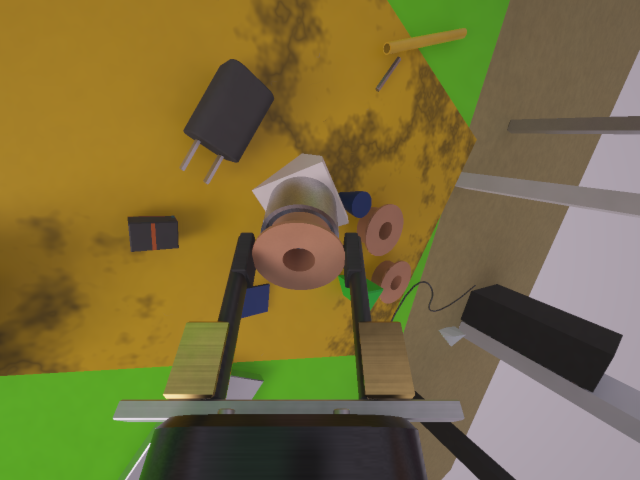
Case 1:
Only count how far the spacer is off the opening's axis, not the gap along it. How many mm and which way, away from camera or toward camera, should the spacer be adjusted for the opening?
2.2 mm away from the camera.
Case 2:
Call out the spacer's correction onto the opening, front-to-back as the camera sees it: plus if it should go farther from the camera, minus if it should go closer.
+2.2 mm
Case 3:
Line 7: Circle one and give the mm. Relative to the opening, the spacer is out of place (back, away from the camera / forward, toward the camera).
Forward, toward the camera, 2.2 mm
